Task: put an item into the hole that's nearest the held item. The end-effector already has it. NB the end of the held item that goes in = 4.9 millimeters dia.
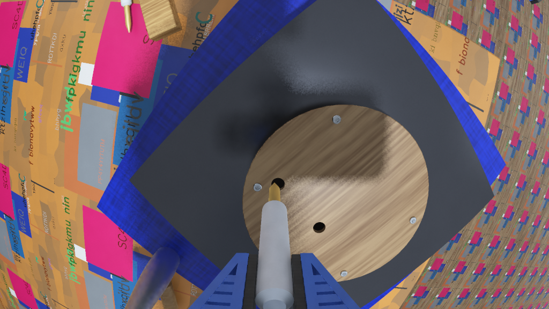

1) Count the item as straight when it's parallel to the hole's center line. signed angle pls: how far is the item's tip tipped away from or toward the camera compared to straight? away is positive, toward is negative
-4.1°
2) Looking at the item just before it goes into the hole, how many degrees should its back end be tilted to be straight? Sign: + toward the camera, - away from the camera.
+4.1°
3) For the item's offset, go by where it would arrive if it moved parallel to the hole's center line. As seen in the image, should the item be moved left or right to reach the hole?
Right
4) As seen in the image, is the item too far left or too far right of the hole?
Too far left
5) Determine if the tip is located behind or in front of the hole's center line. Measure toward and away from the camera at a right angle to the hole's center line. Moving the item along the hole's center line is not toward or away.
In front
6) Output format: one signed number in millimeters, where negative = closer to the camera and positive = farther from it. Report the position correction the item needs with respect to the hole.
8.3
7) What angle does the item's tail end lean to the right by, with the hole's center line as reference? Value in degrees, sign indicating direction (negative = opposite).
0.7
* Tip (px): x=274, y=183
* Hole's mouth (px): x=278, y=184
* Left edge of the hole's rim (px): x=271, y=184
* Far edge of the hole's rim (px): x=277, y=190
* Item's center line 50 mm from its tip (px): x=274, y=247
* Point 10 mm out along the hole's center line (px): x=278, y=190
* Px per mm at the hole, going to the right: 1.8
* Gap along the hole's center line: 21.8 mm
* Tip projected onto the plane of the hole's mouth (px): x=274, y=170
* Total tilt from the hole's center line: 4.2°
